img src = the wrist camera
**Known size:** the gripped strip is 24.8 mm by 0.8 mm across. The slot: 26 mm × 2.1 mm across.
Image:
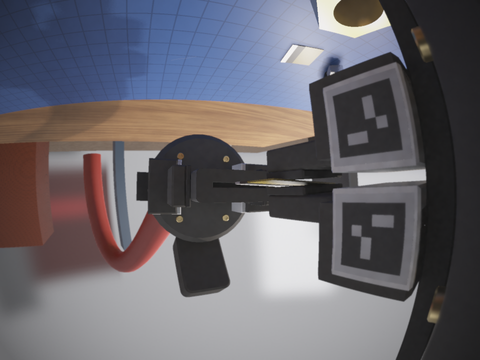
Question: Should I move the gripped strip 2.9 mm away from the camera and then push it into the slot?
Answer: No. That move goes the wrong way. Move the gripped strip 2.9 mm toward the camera. Then guide it straight in.

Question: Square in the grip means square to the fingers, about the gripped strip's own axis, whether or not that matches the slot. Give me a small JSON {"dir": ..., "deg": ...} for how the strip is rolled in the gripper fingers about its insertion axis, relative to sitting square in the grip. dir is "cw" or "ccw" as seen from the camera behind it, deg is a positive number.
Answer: {"dir": "cw", "deg": 5}

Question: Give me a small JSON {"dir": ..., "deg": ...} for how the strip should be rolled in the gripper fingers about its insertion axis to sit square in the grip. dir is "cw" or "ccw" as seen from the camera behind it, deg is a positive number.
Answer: {"dir": "ccw", "deg": 5}
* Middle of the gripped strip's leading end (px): (264, 184)
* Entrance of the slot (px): (240, 185)
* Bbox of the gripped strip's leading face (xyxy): [235, 182, 288, 187]
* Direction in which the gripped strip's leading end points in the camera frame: [-0.43, 0.08, 0.90]
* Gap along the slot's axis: 15.5 mm
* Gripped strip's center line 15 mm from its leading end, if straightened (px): (287, 183)
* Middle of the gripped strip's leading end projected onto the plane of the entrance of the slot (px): (246, 185)
